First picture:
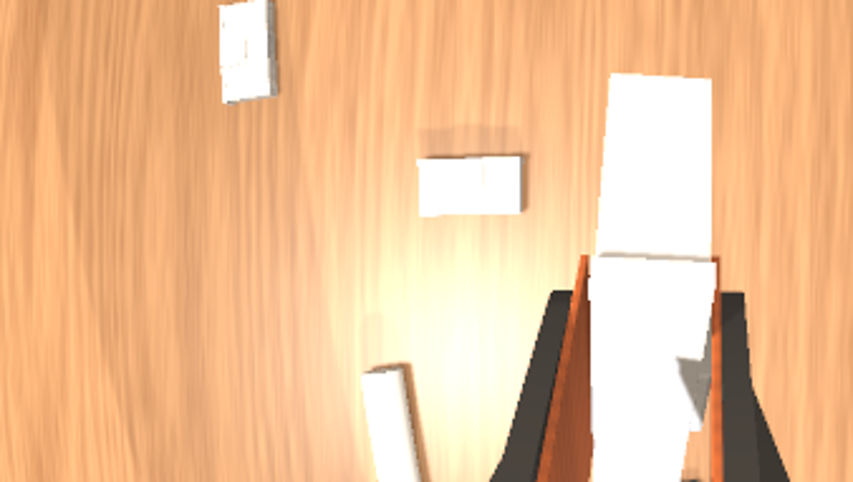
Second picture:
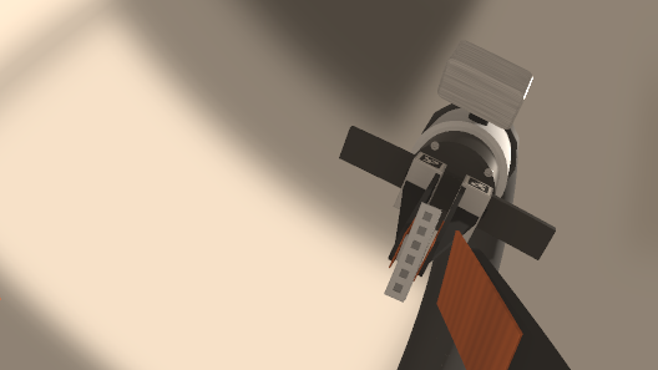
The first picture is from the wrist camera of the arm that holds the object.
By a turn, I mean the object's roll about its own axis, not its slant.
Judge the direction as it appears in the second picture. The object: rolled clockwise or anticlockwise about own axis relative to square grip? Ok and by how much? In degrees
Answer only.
anticlockwise, 5°

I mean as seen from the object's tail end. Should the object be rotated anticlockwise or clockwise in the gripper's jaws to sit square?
anticlockwise

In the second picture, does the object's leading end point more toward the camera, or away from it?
toward

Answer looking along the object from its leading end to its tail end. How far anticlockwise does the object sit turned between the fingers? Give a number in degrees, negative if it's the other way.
5

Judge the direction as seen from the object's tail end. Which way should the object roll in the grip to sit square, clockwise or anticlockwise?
anticlockwise
